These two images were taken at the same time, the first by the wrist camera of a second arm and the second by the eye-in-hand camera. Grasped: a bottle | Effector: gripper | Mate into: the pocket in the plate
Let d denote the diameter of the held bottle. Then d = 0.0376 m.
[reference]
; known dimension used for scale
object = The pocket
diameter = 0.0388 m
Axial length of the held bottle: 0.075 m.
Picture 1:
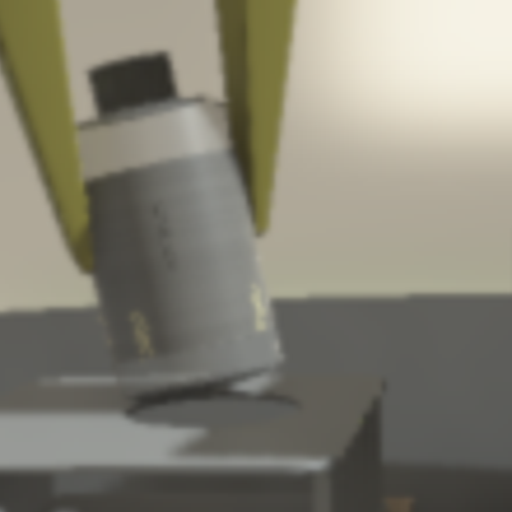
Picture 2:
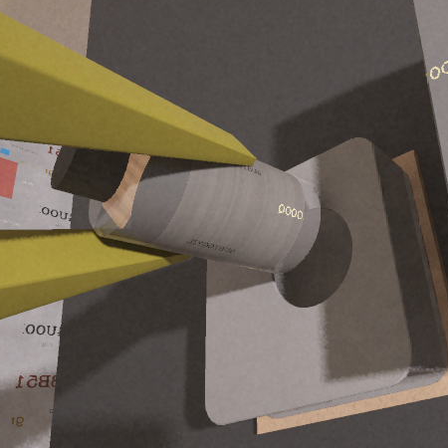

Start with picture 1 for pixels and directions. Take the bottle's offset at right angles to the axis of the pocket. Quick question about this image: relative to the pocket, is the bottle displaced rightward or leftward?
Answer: It's displaced leftward.
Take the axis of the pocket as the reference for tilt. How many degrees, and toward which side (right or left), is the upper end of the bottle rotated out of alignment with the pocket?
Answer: 9.2° to the left
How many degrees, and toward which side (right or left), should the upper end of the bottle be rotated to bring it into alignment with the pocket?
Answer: 9.2° to the right
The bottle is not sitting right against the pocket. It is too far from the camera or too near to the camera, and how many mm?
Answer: Too far from the camera, by 13.9 mm.
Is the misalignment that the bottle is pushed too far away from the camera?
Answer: Yes
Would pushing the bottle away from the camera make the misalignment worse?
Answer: Yes
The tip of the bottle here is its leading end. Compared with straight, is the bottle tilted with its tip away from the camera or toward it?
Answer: It's tilted with its tip toward the camera.
